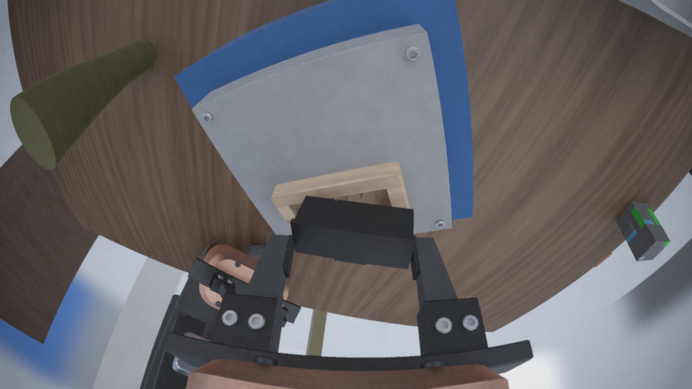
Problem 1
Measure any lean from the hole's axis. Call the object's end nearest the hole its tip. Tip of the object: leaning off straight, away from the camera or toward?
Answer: Away

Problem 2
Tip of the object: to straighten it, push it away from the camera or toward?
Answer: Toward

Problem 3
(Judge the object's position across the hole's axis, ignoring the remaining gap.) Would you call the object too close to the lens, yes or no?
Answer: Yes

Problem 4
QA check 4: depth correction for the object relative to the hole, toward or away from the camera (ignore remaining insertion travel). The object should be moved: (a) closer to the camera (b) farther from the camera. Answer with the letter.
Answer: b

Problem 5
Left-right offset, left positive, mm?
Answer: -6.8 mm

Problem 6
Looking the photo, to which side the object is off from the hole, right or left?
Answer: Right

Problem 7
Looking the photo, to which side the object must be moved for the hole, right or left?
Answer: Left

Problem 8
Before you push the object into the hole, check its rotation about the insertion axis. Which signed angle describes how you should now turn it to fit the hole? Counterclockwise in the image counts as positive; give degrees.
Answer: +17°

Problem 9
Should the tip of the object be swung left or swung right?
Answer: It should be swung left.
